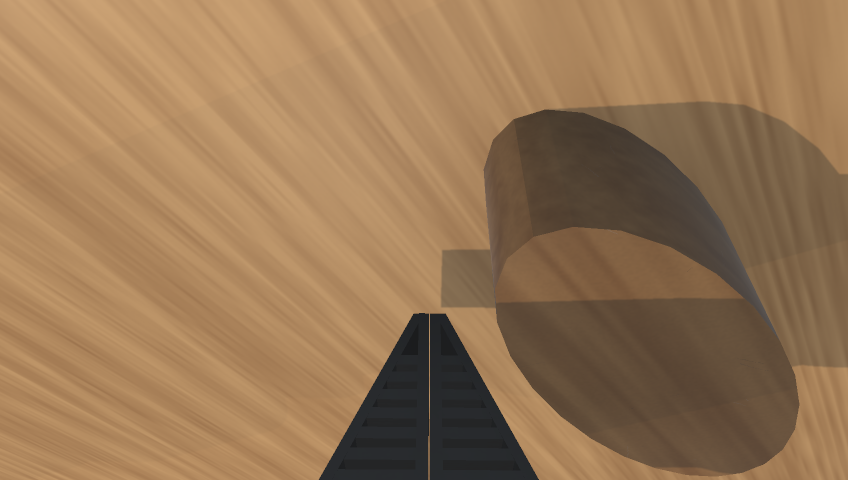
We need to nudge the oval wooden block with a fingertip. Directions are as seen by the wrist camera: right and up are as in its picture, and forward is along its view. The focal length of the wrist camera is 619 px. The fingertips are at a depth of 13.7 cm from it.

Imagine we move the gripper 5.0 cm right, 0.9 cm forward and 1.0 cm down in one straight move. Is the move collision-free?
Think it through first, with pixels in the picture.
Path of the gripper's tip: [429, 335] to [641, 371]
Height above the table: 1.5 cm to 1.5 cm
After 1.0 cm, a finger hits the oval wooden block at [529, 381].
Answer: No.
